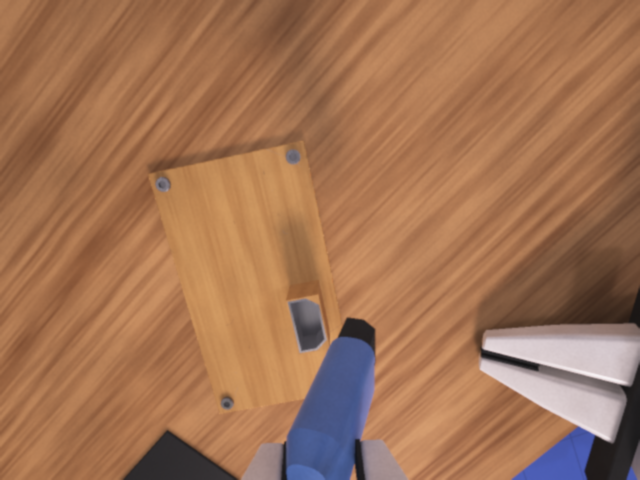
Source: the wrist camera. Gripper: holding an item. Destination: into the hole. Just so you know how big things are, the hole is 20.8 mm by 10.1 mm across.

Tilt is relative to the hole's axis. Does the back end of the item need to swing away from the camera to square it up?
No
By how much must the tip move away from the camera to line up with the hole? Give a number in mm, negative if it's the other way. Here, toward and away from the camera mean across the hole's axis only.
+2
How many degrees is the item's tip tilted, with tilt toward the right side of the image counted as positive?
18.4°
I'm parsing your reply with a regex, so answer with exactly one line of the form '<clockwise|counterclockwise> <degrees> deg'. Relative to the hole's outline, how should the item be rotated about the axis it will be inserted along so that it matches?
counterclockwise 10.3 deg
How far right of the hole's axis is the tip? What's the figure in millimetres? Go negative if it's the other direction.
+19
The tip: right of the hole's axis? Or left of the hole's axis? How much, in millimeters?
Right, 19 mm
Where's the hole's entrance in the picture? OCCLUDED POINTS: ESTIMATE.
(308, 325)
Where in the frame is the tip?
(361, 343)
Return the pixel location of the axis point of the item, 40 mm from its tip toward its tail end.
(326, 438)
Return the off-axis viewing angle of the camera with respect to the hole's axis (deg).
25.3°
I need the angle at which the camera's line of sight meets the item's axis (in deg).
39.6°
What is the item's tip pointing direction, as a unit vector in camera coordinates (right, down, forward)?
[0.32, -0.38, 0.87]
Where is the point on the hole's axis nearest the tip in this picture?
(306, 350)
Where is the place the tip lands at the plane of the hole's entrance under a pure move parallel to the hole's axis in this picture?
(356, 319)
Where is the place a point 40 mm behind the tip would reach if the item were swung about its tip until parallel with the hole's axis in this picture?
(376, 421)
